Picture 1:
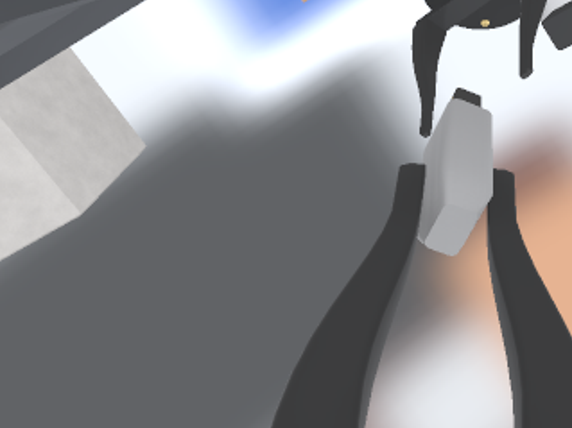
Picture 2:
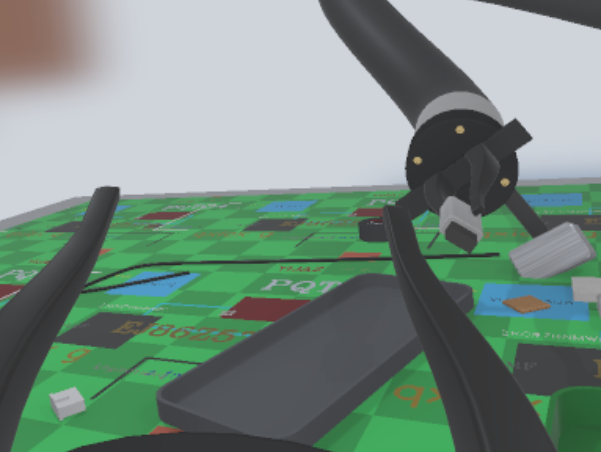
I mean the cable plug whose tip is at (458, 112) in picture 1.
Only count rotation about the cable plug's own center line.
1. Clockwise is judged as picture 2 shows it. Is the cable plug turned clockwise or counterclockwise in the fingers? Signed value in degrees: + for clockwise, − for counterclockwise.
-20
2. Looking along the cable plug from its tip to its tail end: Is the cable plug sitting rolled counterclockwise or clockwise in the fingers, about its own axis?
counterclockwise
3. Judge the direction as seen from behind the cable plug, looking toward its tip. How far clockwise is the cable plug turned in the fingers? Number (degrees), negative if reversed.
20
